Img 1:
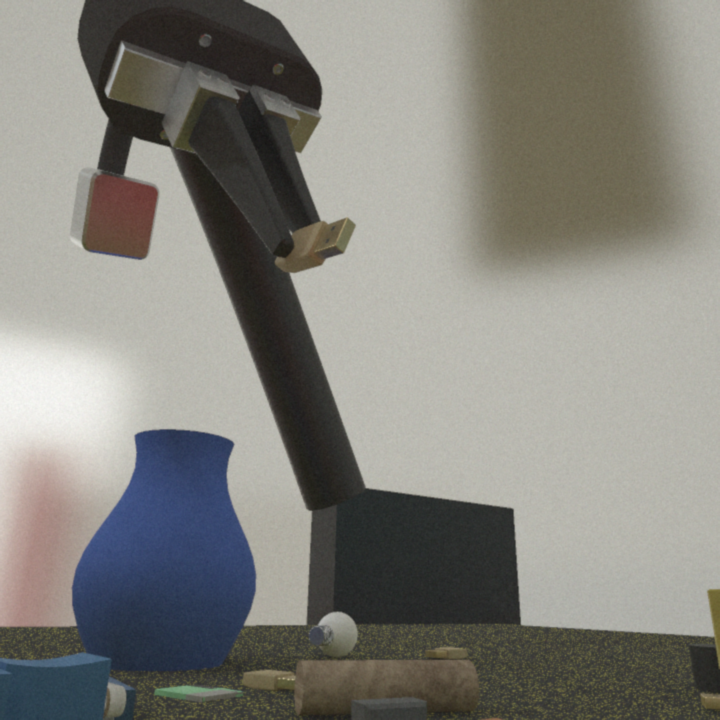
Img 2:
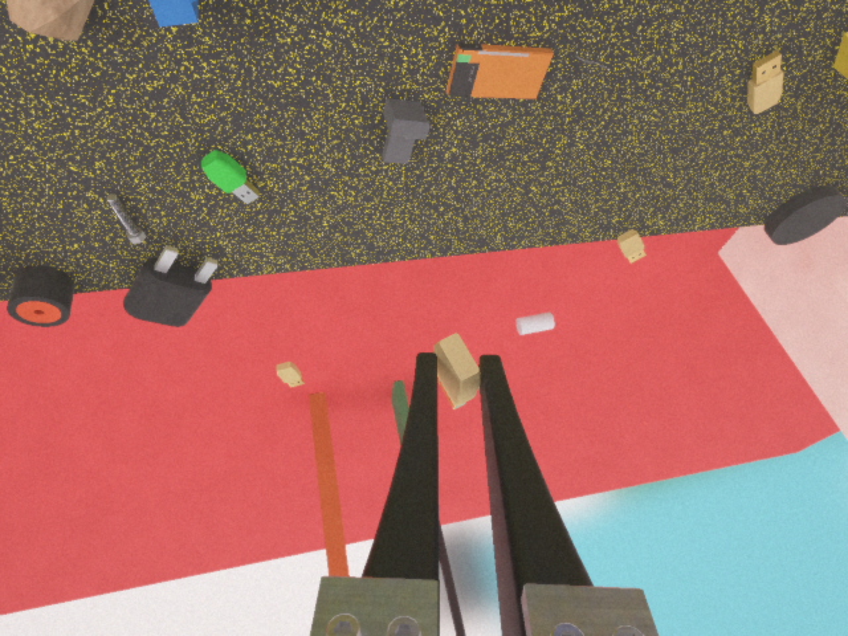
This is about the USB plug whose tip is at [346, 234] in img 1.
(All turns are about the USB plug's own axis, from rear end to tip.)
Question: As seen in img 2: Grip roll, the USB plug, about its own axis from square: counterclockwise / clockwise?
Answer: Counterclockwise
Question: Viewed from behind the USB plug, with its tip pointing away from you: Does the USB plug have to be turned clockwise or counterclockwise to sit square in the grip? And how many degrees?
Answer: Clockwise, 29.7 degrees
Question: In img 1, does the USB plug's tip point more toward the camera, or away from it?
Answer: Toward
